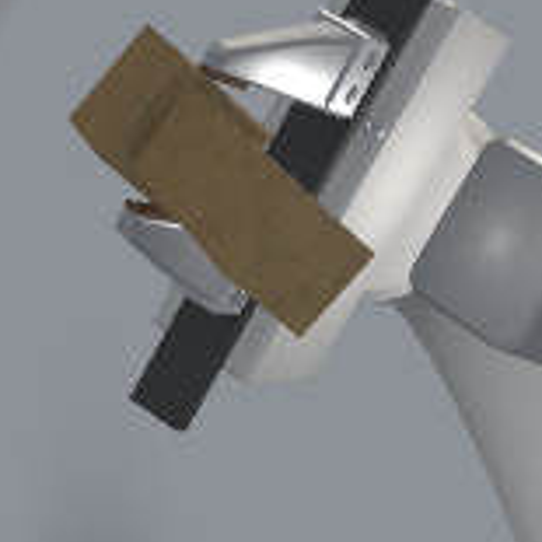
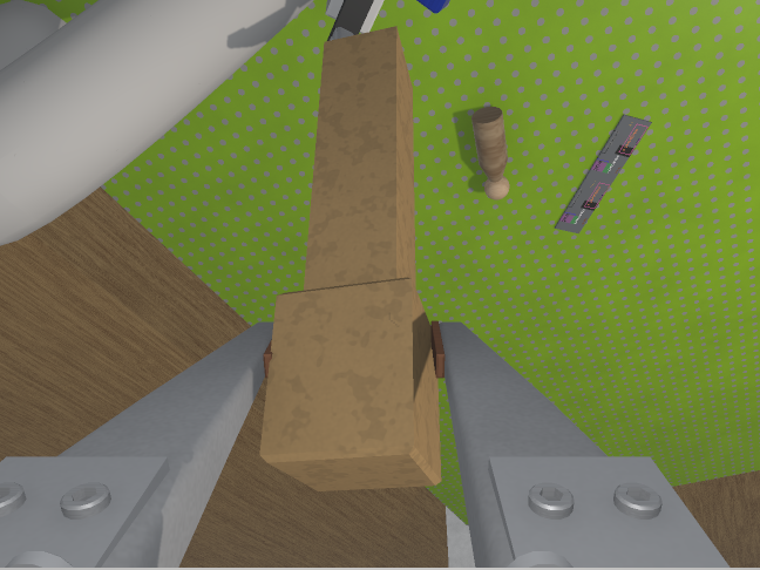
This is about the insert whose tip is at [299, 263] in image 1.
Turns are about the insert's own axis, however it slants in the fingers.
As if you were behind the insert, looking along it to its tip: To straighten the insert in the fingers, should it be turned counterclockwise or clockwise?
Clockwise
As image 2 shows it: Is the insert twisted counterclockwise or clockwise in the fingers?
Counterclockwise
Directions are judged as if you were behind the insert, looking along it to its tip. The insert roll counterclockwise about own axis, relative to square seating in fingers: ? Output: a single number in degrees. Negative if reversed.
+13
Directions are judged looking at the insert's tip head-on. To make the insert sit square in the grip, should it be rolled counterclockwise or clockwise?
Counterclockwise
